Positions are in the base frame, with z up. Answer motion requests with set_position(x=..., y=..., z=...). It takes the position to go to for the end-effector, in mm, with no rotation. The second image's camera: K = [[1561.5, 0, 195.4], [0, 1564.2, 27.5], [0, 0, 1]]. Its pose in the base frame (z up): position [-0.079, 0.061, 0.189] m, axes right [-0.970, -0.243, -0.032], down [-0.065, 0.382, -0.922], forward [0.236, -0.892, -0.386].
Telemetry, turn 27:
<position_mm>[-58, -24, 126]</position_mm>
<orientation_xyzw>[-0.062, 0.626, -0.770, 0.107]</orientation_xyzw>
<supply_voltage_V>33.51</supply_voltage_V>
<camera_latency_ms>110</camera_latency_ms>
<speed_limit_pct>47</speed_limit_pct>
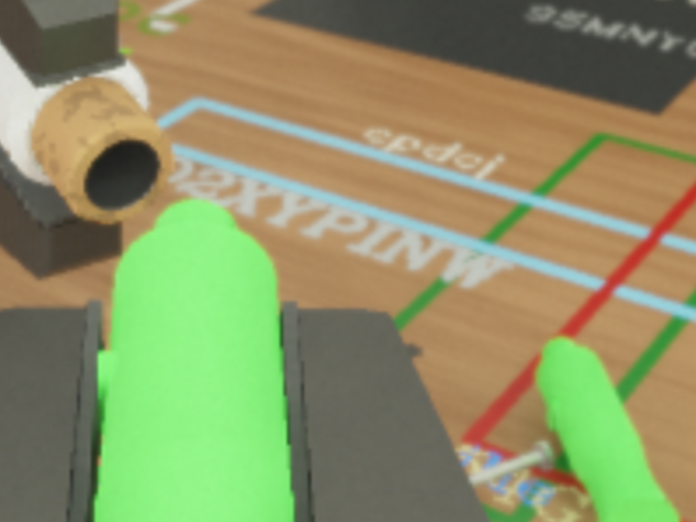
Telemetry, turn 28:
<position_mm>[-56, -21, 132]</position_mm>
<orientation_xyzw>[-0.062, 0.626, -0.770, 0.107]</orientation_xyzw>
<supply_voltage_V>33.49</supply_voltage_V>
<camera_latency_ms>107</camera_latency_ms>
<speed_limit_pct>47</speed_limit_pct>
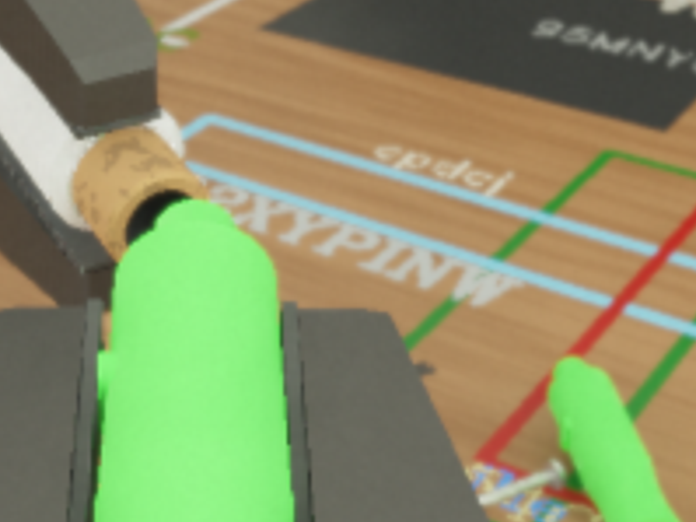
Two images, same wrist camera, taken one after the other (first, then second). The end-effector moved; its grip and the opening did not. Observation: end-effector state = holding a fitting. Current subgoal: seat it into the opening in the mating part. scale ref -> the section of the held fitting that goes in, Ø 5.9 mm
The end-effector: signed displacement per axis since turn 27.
[2, 3, 6]

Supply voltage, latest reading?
33.49 V
